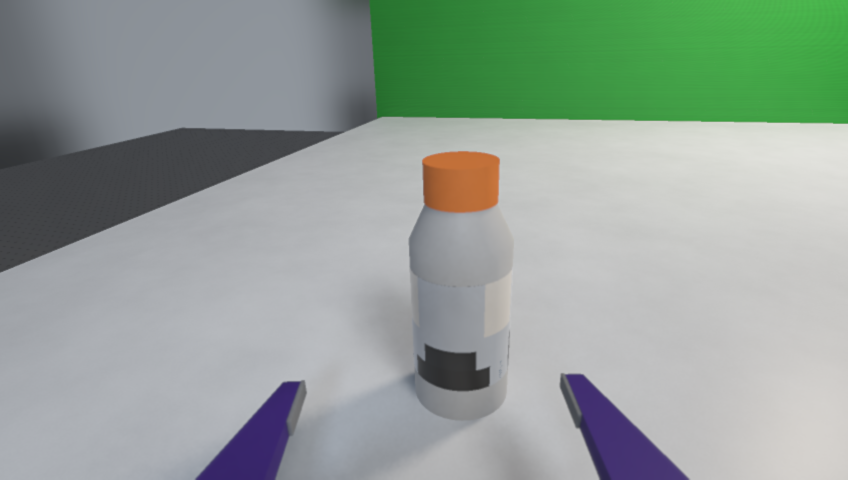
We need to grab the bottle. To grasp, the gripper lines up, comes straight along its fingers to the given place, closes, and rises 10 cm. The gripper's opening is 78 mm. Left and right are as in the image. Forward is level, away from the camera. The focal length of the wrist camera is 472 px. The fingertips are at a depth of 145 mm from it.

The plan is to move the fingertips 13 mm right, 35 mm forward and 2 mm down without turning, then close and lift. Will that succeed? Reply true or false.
false
